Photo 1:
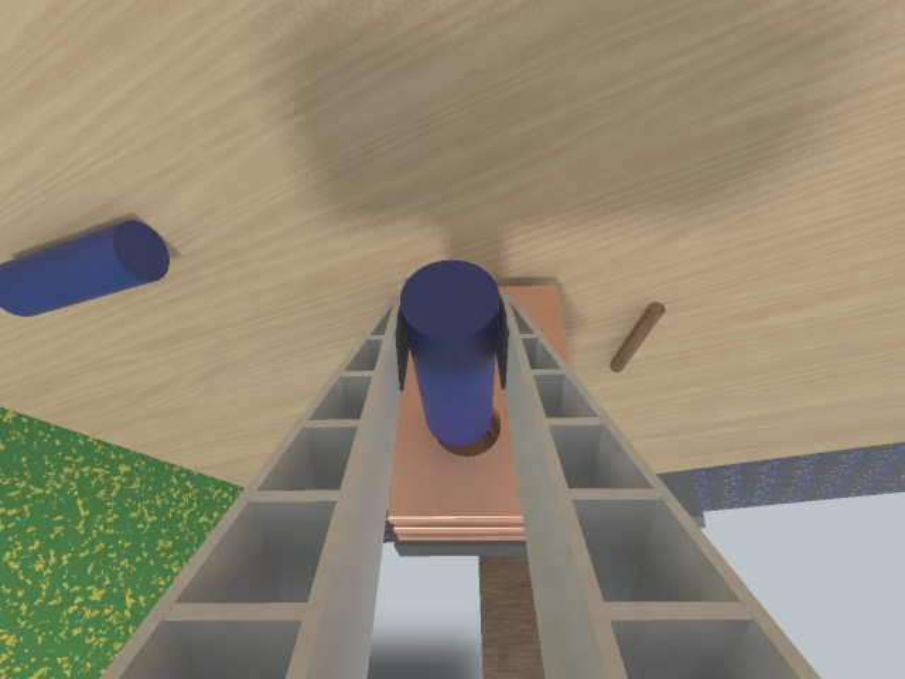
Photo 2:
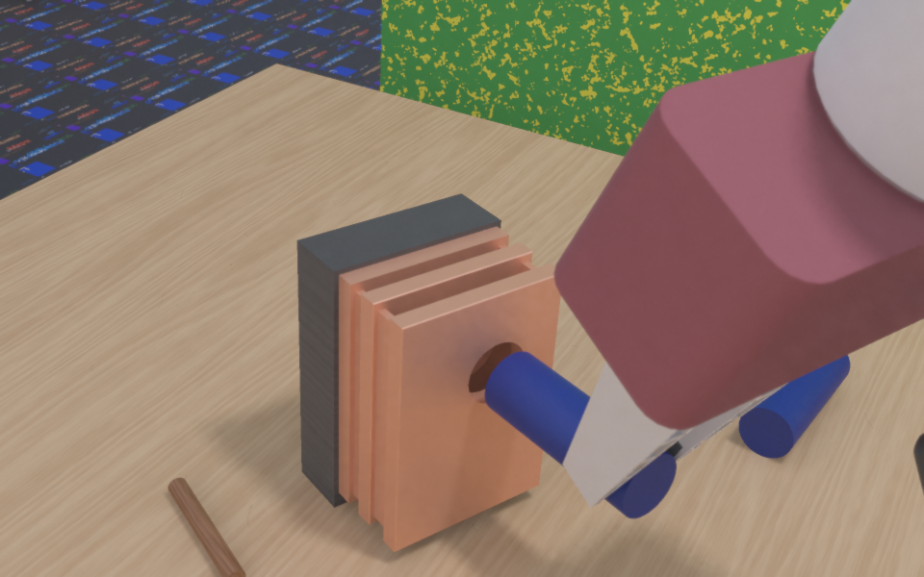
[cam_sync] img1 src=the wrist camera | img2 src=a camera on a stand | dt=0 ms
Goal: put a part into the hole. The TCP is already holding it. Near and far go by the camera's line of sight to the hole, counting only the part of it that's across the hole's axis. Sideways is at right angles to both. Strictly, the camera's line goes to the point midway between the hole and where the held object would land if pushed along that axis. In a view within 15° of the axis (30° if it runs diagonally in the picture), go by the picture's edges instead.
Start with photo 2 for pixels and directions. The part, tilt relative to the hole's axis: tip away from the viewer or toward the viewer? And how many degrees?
toward, 1.4°

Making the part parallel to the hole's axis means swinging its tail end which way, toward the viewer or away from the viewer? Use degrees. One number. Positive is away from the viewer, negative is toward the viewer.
-1.4

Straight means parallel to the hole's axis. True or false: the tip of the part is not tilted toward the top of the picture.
True

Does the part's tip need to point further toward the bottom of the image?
No

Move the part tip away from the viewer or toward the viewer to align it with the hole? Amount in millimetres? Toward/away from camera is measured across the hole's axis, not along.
toward, 3.6 mm
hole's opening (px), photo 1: [466, 423]
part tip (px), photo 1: [458, 413]
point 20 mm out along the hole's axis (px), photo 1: [468, 399]
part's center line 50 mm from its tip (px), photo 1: [452, 338]
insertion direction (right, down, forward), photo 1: [0.02, 0.54, 0.84]
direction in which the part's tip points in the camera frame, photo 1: [0.06, 0.54, 0.84]
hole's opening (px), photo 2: [496, 373]
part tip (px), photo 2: [511, 381]
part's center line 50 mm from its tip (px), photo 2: [609, 455]
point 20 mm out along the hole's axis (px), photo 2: [532, 401]
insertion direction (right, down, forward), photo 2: [-0.59, -0.45, 0.67]
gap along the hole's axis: 4.5 mm
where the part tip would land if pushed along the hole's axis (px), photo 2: [503, 375]
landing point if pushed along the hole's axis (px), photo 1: [458, 418]
